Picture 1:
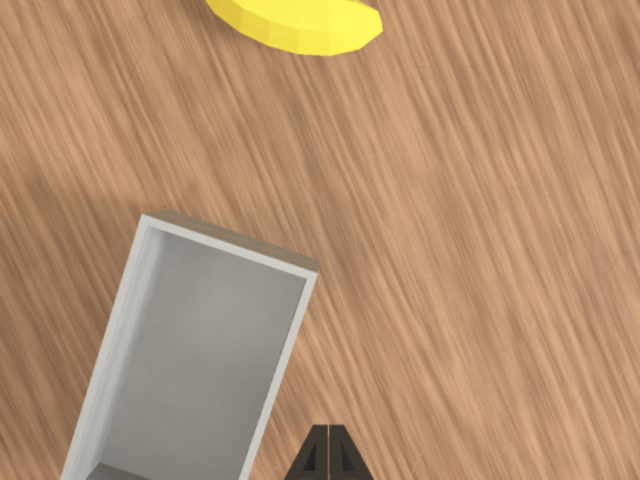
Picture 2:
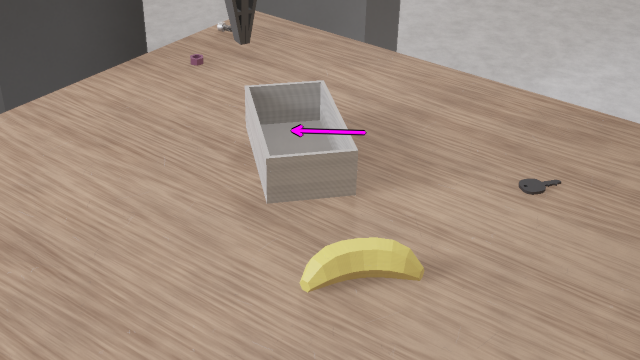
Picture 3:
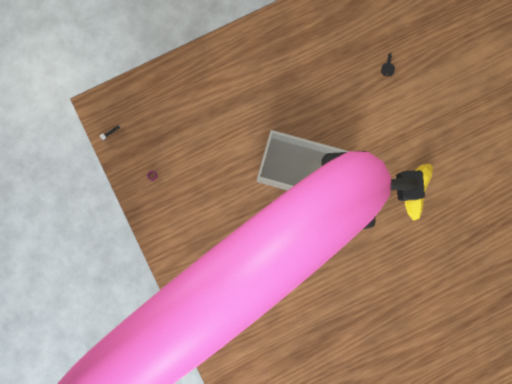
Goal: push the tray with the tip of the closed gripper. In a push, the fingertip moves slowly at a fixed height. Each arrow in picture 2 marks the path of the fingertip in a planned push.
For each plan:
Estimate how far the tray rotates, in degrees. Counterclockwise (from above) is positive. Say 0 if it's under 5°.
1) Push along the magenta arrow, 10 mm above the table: 30
